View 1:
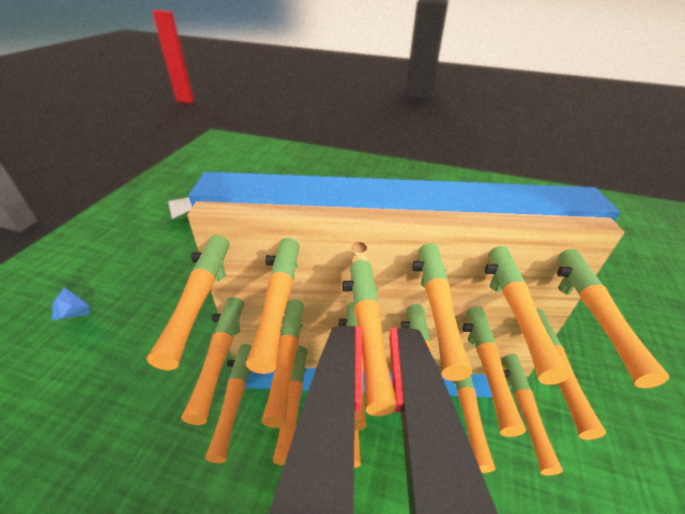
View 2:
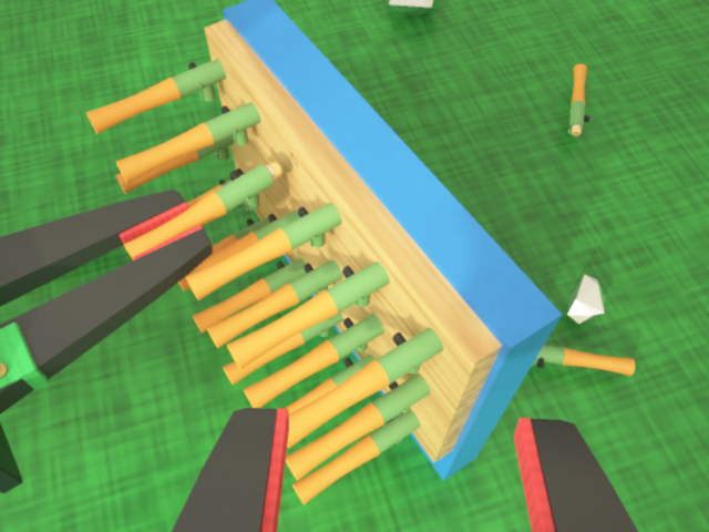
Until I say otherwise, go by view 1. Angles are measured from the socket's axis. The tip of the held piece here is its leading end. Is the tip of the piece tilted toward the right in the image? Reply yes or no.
no
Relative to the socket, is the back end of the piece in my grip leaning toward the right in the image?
Yes
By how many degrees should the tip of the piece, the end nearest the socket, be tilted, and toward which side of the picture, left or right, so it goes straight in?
6° to the right
